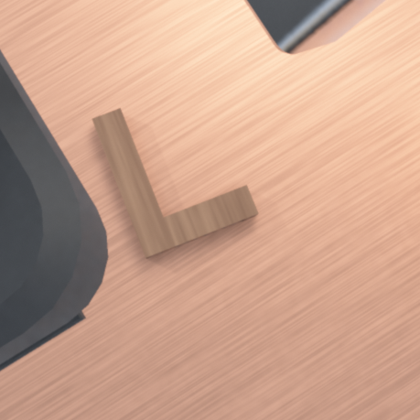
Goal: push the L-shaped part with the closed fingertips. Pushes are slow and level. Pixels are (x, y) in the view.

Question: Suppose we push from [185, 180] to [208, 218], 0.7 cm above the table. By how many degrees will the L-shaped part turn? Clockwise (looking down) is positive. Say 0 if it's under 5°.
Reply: 8
